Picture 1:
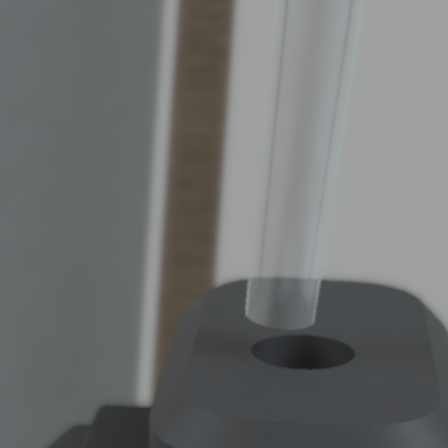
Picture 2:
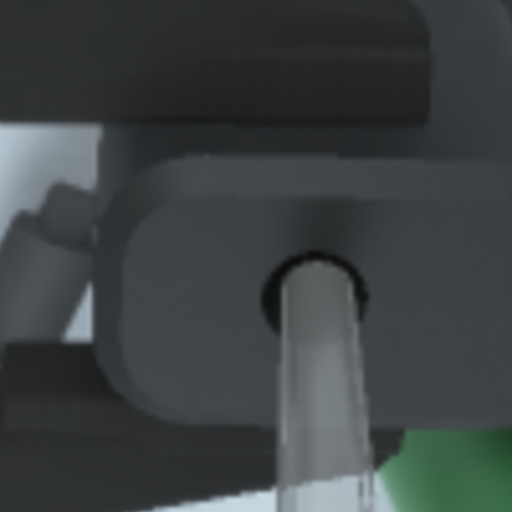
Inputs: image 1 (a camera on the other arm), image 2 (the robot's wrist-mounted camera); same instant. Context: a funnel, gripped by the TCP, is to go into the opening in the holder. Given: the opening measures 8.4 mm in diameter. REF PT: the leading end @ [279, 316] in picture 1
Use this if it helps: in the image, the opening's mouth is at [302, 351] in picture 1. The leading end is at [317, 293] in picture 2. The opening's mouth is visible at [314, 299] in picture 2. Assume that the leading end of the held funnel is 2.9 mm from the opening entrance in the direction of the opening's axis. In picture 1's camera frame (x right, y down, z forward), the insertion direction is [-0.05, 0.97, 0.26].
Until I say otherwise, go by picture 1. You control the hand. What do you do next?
Tilt the funnel's rear end 5 deg to the left and 2 deg further from the camera, pivoting on its leading end. Move the funnel 2.0 mm to the right. Then push it straight in.
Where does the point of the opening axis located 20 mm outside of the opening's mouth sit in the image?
[313, 107]
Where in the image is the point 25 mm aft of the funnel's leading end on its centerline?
[318, 7]
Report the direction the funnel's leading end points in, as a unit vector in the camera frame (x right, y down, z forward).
[-0.13, 0.95, 0.29]
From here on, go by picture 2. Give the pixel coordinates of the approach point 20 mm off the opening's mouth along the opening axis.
[330, 421]
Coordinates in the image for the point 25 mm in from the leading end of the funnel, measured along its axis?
[325, 476]
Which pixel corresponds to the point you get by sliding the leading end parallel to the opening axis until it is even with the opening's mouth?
[315, 277]
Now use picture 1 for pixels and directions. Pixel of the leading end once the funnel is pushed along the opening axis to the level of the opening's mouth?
[278, 350]
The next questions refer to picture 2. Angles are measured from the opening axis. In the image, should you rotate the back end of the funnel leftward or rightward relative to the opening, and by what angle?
Rightward, 3°
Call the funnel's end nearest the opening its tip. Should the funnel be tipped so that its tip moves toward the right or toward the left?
Its tip should move toward the left.
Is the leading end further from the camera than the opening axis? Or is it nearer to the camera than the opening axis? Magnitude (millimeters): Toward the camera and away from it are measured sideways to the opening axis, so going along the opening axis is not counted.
nearer, 1.9 mm
